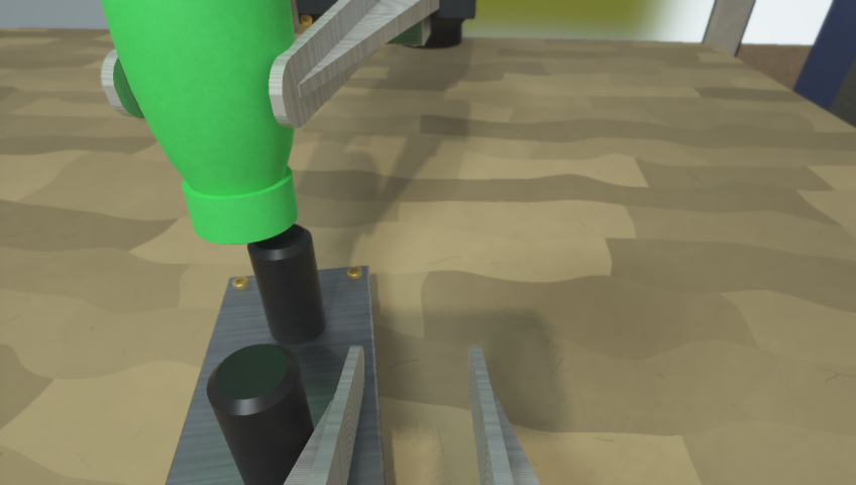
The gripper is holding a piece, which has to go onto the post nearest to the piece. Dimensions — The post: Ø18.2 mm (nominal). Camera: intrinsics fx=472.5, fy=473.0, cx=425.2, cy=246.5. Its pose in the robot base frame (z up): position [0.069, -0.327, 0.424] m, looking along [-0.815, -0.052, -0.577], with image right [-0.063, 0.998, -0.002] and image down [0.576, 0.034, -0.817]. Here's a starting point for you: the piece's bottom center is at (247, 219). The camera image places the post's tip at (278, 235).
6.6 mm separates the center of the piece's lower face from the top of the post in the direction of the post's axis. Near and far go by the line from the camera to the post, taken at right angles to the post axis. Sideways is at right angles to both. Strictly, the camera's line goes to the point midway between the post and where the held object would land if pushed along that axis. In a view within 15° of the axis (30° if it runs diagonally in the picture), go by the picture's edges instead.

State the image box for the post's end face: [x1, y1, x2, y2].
[253, 222, 303, 249]

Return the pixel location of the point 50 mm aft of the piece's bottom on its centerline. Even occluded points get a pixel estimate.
(205, 19)

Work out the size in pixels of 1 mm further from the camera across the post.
1.9

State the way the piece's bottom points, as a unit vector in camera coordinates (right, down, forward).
[-0.01, 0.85, 0.52]

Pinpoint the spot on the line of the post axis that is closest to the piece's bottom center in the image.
(274, 216)

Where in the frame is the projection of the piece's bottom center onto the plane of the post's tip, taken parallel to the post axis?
(252, 239)

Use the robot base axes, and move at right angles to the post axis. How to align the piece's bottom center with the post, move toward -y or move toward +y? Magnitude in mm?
+y, 6.8 mm

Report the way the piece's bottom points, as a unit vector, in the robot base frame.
[0.07, -0.01, -1.00]

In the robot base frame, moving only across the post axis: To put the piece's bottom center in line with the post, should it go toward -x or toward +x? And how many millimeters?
-x, 2.4 mm

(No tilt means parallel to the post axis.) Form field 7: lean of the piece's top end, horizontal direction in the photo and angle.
Right, 2°

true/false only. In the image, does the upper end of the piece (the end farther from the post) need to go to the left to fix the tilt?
true

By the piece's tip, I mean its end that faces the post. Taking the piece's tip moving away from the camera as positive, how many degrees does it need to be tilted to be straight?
3°

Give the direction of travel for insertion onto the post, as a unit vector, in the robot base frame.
[0.00, 0.00, -1.00]

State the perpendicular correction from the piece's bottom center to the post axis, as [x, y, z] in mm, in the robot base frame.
[-2.4, 6.8, 0.0]

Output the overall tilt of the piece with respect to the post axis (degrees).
4 deg
